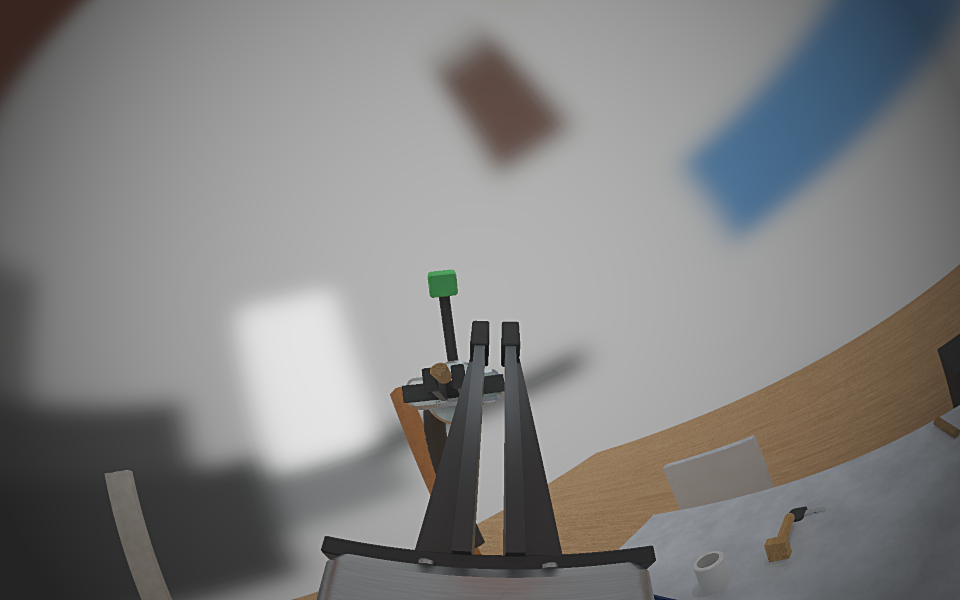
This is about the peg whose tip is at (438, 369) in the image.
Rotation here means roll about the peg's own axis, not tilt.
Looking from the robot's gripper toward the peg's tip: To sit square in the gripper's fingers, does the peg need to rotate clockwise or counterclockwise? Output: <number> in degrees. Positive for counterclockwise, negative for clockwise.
16
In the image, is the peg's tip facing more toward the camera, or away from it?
toward
